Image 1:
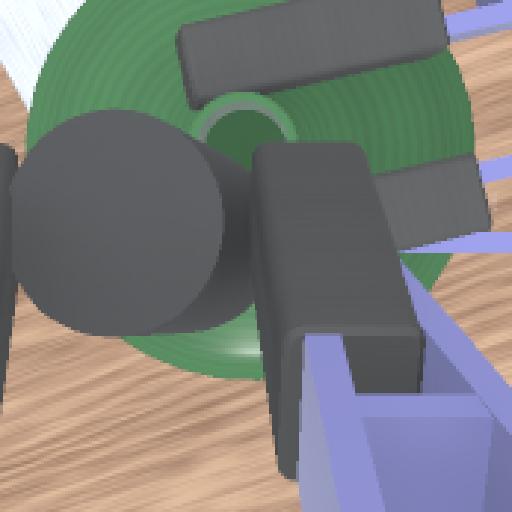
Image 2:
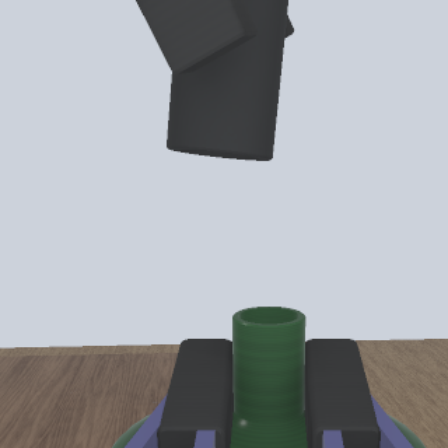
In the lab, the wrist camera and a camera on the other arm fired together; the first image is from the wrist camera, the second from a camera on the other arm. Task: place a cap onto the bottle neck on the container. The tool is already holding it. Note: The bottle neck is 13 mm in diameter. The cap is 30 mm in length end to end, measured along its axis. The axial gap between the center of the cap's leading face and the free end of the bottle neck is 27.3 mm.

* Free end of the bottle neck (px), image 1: (242, 147)
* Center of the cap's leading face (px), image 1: (185, 239)
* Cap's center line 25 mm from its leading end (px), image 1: (124, 225)
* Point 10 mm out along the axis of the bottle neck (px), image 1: (240, 144)
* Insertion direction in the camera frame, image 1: [0.10, 0.02, 1.00]
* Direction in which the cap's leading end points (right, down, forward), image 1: [0.24, 0.09, 0.97]
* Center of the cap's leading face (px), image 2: (219, 154)
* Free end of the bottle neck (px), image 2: (268, 315)
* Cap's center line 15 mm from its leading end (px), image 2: (227, 65)
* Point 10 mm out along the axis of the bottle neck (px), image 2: (268, 259)
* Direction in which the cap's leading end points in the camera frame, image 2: [-0.10, 0.98, 0.18]
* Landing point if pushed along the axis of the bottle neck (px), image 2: (222, 305)
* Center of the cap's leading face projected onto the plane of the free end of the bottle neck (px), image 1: (199, 233)

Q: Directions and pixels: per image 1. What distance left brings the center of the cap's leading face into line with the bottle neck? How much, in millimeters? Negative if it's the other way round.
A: -5

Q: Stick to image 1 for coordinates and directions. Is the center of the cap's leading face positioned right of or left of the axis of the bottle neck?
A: Left

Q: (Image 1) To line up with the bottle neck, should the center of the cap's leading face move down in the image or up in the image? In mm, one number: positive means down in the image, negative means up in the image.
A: -10

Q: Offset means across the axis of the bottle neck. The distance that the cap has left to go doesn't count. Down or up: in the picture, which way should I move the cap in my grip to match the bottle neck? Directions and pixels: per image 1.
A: up

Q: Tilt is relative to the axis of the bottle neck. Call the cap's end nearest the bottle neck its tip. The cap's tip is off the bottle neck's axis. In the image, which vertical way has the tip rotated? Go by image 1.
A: Down

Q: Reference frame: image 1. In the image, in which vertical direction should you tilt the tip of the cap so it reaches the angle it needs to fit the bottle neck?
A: Up

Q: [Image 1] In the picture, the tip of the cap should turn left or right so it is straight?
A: left

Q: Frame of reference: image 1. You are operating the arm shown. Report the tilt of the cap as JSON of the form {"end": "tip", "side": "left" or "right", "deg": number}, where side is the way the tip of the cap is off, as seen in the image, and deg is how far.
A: {"end": "tip", "side": "right", "deg": 8}

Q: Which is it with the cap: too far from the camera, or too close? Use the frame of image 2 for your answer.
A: Too far from the camera, 7 mm.

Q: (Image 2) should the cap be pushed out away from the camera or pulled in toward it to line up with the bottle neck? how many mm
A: pulled in toward the camera, 7 mm
